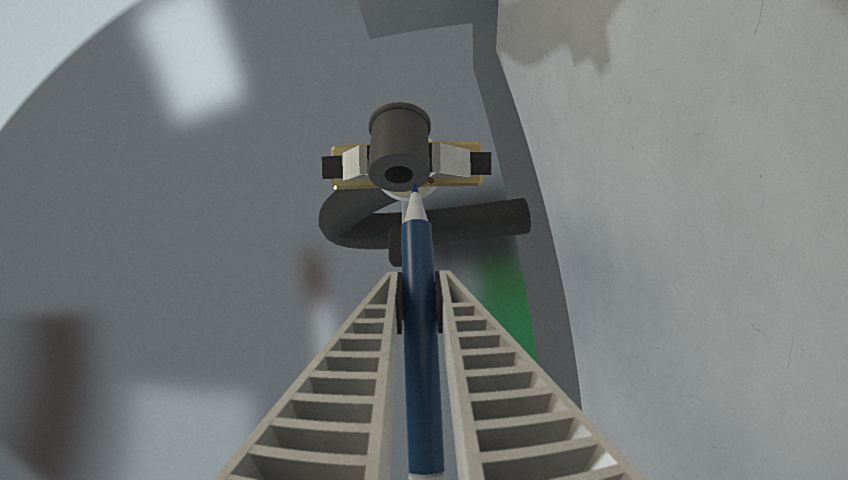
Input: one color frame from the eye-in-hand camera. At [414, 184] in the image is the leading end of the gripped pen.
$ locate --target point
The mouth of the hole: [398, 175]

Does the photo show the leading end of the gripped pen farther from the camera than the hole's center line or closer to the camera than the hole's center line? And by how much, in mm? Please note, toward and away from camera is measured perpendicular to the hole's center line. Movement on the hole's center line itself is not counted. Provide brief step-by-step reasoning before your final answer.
Leading end at [414, 184], hole at [398, 175]
Gap along the axis ≈ 3.9 mm
Pushed straight in, it lands at [414, 176]
Its miss has a component of 1.8 px farther from the camera
Scale that way ≈ 1.53 px/mm
Offset = 1.8 / 1.53 = 1.2 mm
=> farther, 1.2 mm

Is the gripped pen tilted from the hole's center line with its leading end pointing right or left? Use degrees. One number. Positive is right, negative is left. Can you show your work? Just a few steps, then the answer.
Leading end at [414, 184]
50 mm back along its center line: [419, 310]
If it were straight, that would be at [417, 310]
The difference has a component of 2.2 px right
At about 3.05 px/mm, that's 2.2 / 3.05 = 0.7 mm
Its back end leans asin(0.7 / 50) = 1° that way, so its leading end points left
=> -1

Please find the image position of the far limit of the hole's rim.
[399, 183]

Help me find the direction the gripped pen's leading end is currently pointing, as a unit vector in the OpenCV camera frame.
[-0.04, -0.89, 0.45]
